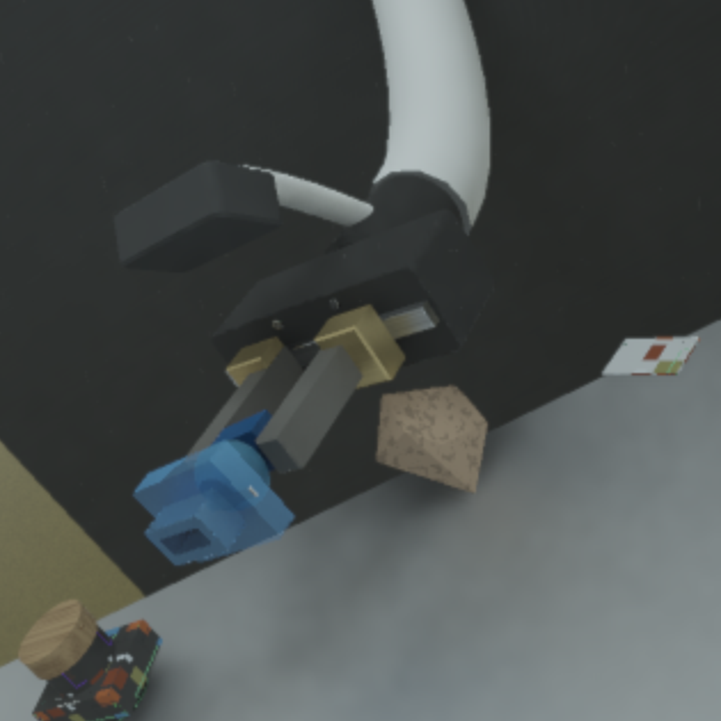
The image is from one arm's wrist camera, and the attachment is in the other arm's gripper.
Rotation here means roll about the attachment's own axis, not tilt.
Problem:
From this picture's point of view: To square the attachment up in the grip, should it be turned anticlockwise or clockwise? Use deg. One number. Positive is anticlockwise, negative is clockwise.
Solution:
-6
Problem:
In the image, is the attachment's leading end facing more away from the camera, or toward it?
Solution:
Toward
